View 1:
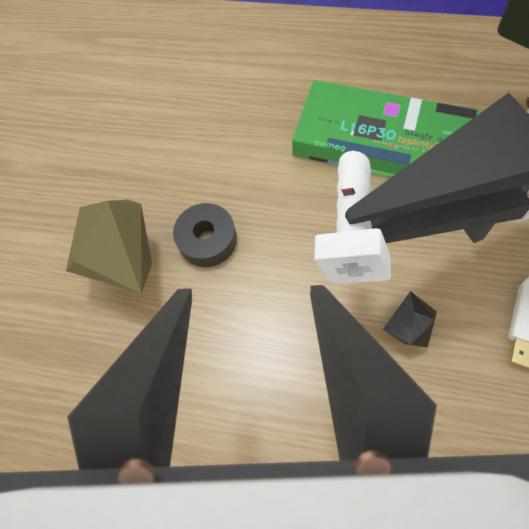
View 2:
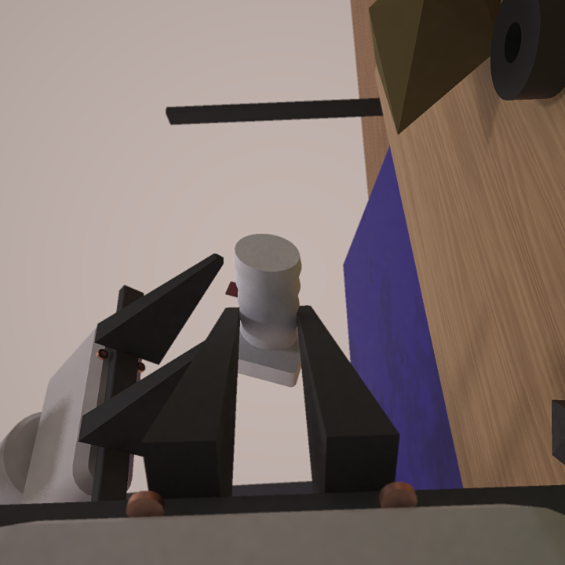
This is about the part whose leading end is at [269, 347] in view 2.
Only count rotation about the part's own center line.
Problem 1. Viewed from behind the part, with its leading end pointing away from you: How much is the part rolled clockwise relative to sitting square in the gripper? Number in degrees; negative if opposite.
18.1

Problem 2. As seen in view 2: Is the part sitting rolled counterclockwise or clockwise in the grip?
Clockwise

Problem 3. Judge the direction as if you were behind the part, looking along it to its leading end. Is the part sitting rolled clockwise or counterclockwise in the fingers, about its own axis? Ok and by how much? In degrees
Clockwise, 18.1°

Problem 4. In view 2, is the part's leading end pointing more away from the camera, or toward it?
Away
